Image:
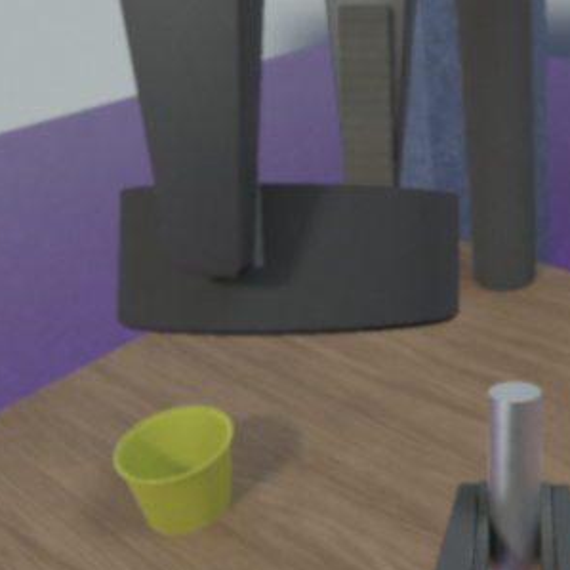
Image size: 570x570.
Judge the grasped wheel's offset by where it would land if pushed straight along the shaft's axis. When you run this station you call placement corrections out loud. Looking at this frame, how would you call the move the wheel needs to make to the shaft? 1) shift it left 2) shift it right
2
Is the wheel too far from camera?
No
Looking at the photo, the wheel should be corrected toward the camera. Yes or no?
No
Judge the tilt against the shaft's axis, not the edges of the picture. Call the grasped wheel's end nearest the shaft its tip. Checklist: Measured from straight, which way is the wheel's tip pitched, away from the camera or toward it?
The tip is pitched 11° toward the camera.
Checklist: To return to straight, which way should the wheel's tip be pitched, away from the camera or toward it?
The tip should be pitched 11° away from the camera.
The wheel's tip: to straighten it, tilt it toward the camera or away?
Away, by 11°.
